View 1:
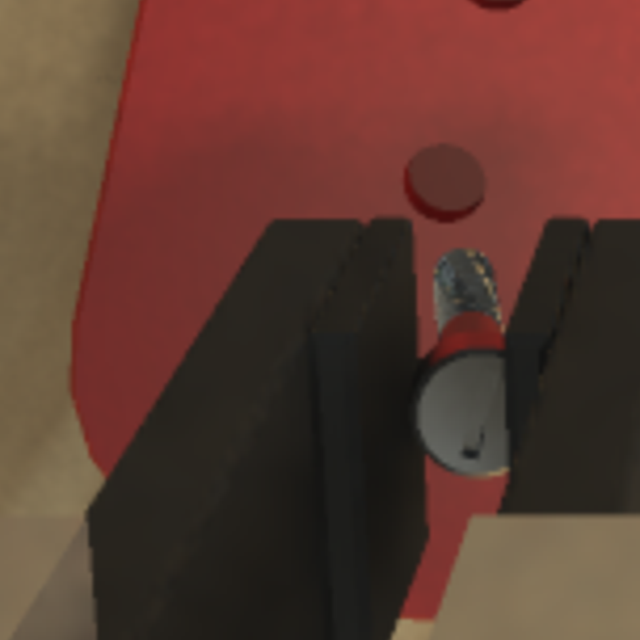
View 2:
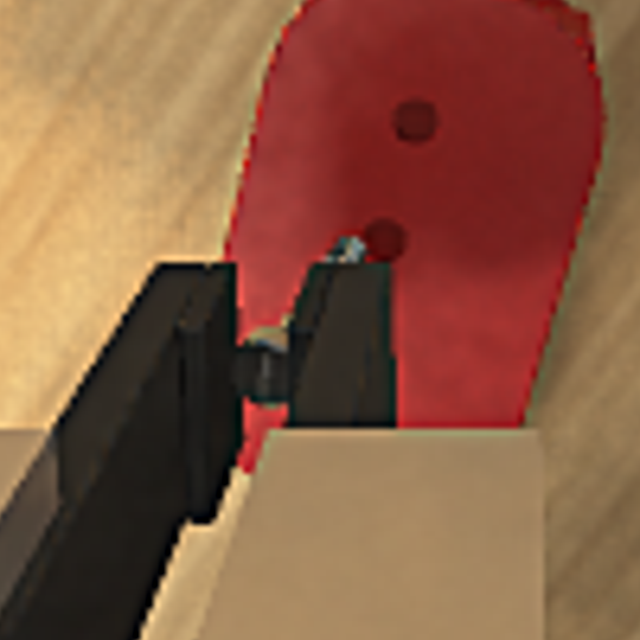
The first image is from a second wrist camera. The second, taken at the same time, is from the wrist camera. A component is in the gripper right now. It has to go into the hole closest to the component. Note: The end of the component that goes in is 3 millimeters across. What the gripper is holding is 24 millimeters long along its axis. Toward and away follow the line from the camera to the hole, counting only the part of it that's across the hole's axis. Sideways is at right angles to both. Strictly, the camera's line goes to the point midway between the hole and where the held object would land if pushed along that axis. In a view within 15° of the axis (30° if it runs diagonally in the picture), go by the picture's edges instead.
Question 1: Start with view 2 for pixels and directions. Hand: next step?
Tilt the component's rear end 8° to the right and 8° nearer to the camera, pivoting on its tip. Shift the component 3 mm to the right and 1 mm further from the camera. Then push it straight in.
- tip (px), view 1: (463, 275)
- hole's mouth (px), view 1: (444, 183)
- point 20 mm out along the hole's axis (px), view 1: (379, 317)
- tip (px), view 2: (351, 250)
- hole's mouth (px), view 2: (384, 241)
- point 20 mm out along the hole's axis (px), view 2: (364, 315)
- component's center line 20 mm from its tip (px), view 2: (282, 352)
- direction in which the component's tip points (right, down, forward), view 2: [0.17, -0.37, 0.91]
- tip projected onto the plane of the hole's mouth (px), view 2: (360, 220)
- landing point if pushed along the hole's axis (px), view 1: (487, 219)
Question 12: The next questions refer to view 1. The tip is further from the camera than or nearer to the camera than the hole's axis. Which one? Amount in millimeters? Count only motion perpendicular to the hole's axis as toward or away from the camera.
further, 1 mm
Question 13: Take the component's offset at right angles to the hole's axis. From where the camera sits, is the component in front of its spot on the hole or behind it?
behind
